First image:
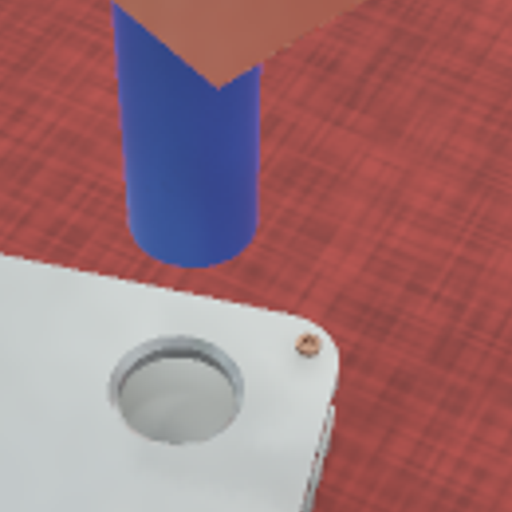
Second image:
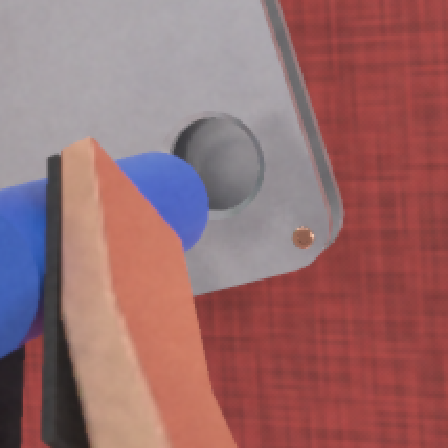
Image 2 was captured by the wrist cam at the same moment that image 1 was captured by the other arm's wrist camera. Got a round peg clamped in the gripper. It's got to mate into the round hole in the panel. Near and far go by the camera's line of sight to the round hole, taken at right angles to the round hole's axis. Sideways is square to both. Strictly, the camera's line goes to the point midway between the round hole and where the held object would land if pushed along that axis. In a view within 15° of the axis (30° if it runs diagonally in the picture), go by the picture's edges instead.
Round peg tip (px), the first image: (193, 218)
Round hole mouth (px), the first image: (176, 390)
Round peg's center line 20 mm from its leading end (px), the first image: (190, 107)
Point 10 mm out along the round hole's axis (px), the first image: (174, 350)
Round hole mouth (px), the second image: (210, 165)
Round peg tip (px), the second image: (156, 205)
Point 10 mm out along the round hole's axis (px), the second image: (196, 170)
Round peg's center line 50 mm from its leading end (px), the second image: (24, 258)
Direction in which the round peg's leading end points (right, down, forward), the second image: [0.36, -0.02, 0.93]
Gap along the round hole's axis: 38.6 mm
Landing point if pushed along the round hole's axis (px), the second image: (220, 179)
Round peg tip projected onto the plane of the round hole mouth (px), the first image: (197, 388)

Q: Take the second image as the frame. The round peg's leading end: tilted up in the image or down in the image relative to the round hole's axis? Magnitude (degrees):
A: 0°

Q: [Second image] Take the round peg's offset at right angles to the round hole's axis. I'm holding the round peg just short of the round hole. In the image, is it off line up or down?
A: down

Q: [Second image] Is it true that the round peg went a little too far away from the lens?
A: No

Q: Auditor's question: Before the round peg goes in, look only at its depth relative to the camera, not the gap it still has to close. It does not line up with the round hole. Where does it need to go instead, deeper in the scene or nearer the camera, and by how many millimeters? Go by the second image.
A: Deeper in the scene, 0.8 mm
